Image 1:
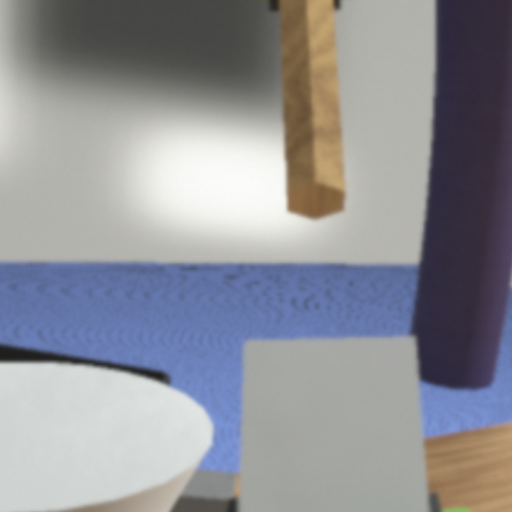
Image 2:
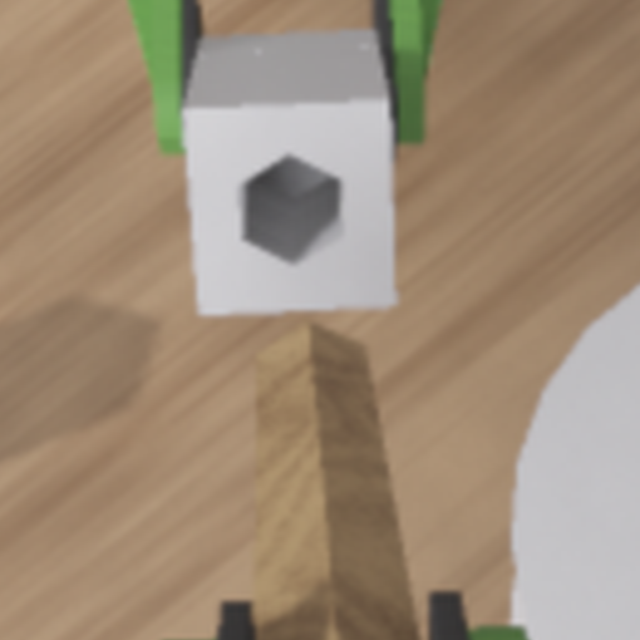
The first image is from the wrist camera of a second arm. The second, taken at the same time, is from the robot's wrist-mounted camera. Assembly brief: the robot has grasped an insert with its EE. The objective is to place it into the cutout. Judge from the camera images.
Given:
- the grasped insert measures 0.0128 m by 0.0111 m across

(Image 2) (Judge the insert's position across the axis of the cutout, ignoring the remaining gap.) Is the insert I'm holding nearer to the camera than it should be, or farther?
It's farther than it should be.
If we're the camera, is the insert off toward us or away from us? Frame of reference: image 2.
away from us
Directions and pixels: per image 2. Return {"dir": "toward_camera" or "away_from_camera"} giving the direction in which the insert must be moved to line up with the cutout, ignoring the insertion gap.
{"dir": "toward_camera"}
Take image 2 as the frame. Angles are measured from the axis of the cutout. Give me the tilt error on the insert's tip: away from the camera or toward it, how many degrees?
Away from the camera, 4°
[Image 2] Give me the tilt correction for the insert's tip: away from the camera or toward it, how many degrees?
Toward the camera, 4°
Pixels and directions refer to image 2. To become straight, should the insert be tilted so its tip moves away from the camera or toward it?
It should be tilted so its tip moves toward the camera.
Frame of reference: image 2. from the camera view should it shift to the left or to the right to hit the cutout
to the left
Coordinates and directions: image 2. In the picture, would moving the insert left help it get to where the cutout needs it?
Yes
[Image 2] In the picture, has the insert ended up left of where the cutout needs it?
No
